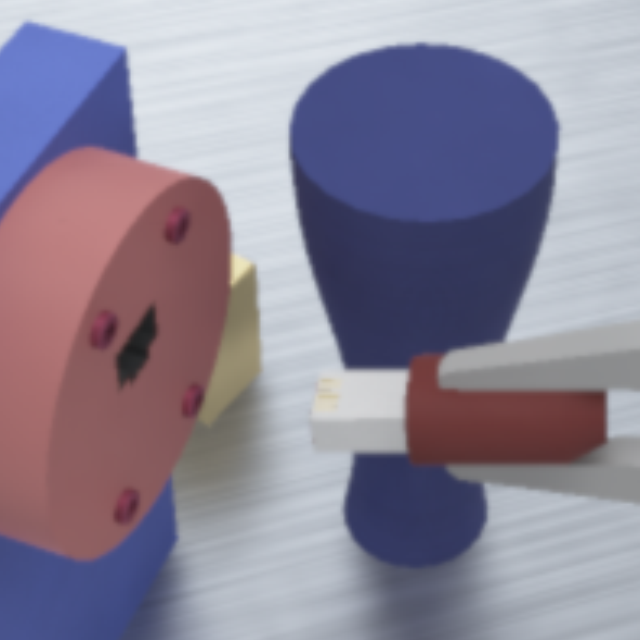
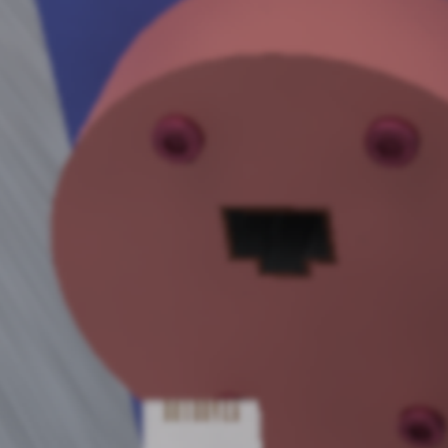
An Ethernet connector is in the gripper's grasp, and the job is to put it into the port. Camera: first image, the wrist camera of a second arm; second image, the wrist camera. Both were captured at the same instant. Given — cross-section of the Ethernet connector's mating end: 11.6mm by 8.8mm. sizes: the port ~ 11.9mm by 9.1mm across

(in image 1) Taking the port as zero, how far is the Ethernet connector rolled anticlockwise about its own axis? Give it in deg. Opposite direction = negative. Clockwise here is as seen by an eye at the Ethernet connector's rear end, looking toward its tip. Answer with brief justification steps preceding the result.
Across its tip, its midline runs from (313,389) to (319,433)
Matched to the port, that would run from (312,392) to (320,430)
So it's rolled about 8° clockwise
Answer: -8

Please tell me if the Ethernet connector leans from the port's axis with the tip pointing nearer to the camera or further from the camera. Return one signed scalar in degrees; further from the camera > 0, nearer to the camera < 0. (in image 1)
-5
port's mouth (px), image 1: (136,345)
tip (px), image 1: (316,411)
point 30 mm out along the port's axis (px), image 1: (309,398)
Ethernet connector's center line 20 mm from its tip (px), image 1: (443,409)
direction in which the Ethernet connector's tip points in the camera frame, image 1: [-1.00, 0.02, 0.08]
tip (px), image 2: (201,425)
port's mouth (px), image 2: (278,234)
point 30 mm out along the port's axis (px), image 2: (215,408)
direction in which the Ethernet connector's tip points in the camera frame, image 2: [0.00, -0.52, 0.86]
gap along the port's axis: 31.7 mm
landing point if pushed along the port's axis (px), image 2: (269,240)
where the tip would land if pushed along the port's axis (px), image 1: (133,355)

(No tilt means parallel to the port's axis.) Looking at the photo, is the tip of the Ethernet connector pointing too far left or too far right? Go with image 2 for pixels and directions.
It's pointing too far left.

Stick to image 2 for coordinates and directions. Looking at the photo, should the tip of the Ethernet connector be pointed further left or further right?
It should be pointed further right.
